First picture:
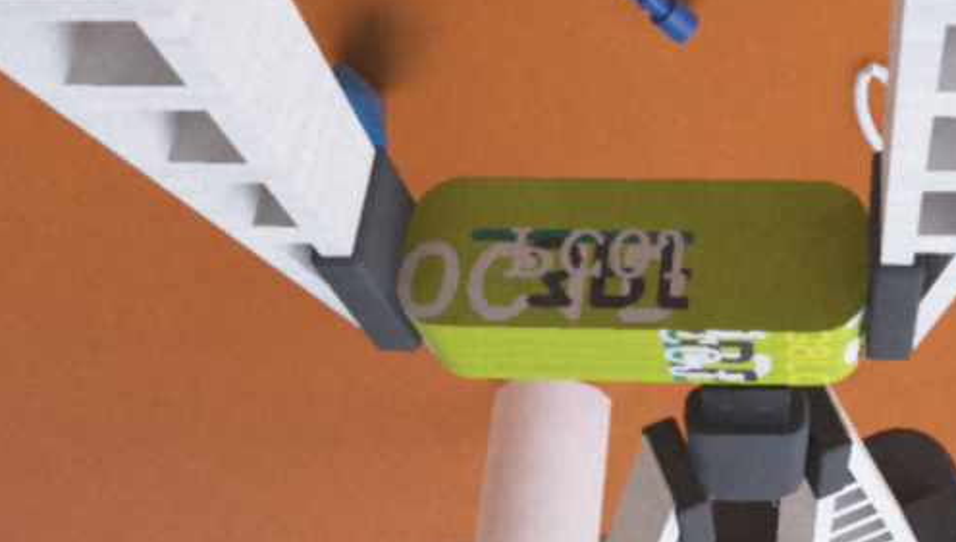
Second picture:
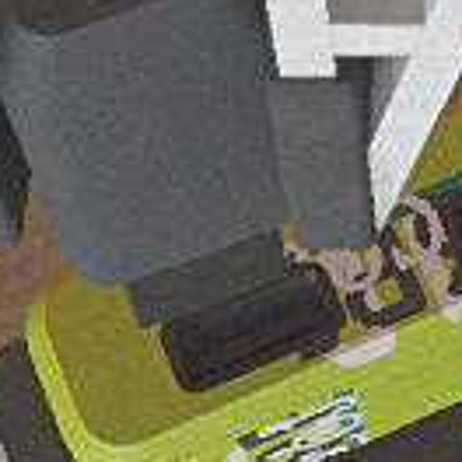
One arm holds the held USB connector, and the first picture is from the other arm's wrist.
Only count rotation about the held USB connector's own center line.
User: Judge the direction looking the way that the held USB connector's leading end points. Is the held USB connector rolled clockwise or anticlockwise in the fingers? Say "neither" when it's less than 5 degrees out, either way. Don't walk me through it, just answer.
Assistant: anticlockwise
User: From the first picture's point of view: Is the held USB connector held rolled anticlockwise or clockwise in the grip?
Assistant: clockwise
